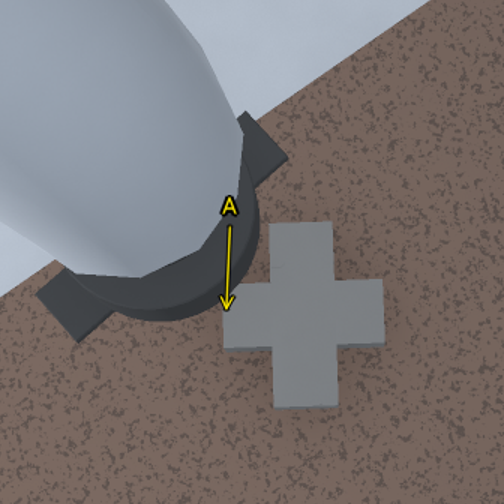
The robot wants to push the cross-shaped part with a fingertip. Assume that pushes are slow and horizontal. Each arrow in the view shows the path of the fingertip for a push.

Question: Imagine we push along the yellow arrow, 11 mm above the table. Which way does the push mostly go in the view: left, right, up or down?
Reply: down

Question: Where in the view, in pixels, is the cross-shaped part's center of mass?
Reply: (303, 316)

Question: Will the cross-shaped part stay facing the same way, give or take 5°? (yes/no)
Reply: no
